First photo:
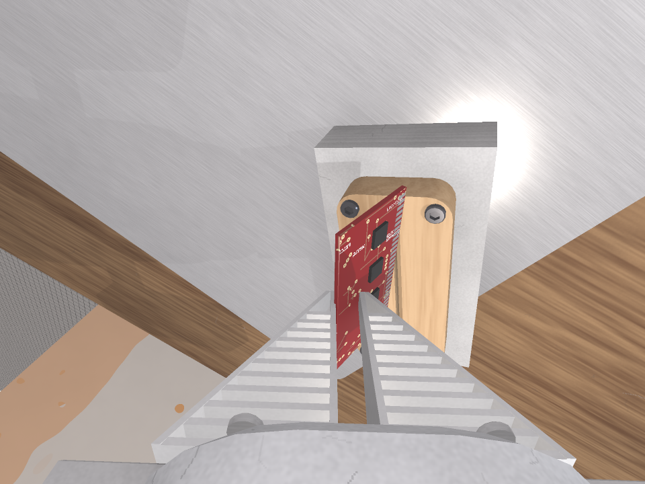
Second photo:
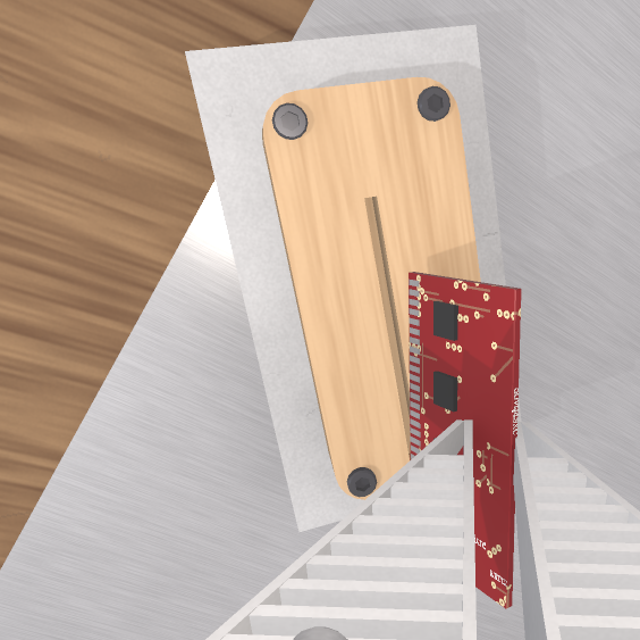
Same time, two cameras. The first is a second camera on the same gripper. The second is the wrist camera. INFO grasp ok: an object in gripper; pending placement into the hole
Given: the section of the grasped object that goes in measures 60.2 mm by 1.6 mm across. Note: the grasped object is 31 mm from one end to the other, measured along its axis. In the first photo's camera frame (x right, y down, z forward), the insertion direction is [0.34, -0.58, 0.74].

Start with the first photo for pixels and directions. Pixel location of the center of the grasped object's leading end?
[393, 260]
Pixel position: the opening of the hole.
[397, 279]
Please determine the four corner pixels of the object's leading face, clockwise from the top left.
[401, 187], [406, 189], [386, 315], [383, 313]
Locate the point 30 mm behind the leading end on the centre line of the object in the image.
[338, 311]
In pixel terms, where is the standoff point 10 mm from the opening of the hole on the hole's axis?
[392, 297]
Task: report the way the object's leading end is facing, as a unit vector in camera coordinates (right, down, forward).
[0.66, -0.48, 0.57]
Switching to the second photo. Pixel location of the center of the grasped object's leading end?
[412, 411]
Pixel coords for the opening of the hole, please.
[394, 338]
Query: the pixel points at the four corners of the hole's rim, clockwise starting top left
[364, 198], [376, 196], [421, 461], [410, 464]
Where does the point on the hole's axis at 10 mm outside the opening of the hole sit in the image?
[405, 350]
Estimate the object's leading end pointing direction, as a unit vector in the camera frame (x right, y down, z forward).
[-0.62, -0.17, 0.76]
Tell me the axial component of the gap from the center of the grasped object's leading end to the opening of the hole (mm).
6.8 mm
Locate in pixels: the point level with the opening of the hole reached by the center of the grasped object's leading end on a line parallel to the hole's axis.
[405, 401]
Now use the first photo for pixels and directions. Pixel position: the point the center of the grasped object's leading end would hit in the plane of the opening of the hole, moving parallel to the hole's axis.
[396, 248]
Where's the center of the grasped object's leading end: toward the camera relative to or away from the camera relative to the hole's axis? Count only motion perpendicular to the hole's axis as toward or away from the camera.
Toward
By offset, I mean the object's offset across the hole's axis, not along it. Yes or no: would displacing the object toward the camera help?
No
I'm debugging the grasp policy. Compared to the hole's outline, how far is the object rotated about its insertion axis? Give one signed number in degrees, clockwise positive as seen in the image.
9°
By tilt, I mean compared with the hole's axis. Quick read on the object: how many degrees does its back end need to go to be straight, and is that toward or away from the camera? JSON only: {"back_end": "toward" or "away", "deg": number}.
{"back_end": "toward", "deg": 4}
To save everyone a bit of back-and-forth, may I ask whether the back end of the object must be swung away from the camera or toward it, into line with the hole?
Toward
